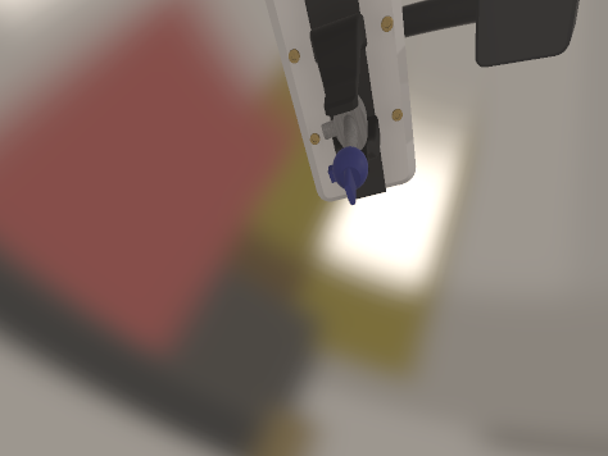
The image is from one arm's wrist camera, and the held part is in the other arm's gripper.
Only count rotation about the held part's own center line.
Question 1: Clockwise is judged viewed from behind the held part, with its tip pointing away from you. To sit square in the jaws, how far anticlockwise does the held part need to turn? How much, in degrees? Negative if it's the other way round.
6
